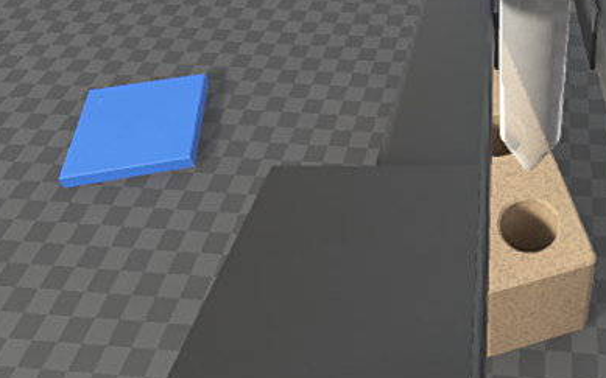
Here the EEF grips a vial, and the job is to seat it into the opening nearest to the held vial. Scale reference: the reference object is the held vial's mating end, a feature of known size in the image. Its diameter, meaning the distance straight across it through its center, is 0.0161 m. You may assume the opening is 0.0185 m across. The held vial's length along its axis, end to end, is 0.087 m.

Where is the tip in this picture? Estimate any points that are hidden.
[529, 164]

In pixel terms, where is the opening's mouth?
[529, 224]

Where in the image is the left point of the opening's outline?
[499, 222]

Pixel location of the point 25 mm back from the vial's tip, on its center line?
[531, 103]

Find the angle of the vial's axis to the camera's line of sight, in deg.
37

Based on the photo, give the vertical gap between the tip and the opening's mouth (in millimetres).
36

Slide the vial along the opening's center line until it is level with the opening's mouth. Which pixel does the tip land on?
[526, 236]

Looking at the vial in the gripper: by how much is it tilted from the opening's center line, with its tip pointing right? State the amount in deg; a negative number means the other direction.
0

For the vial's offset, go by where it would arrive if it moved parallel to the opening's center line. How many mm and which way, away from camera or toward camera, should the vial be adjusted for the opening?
4 mm away from the camera.

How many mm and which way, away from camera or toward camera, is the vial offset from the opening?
4 mm toward the camera.

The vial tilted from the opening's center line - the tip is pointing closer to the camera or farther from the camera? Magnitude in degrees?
0°
